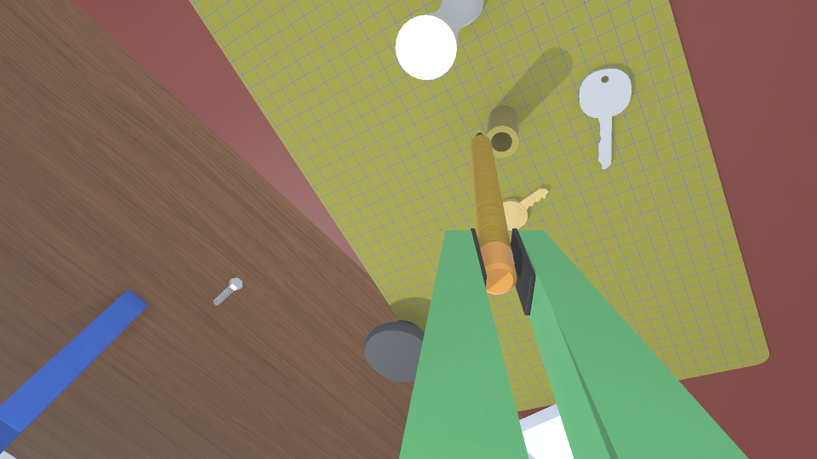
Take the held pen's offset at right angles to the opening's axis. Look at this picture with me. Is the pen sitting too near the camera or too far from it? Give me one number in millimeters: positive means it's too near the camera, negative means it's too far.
+11.9 mm

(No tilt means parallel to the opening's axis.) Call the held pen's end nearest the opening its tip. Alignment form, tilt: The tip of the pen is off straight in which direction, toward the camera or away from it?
The tip is off straight by 3° away from the camera.

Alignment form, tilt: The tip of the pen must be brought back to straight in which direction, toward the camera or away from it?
The tip must be brought back 3° toward the camera.

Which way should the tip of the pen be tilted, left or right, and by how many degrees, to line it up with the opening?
Right, 5 degrees

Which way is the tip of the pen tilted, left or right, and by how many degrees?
Left, 5 degrees

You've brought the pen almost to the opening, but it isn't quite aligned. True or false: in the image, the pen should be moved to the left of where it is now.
False

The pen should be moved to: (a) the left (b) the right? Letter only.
b

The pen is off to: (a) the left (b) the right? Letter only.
a
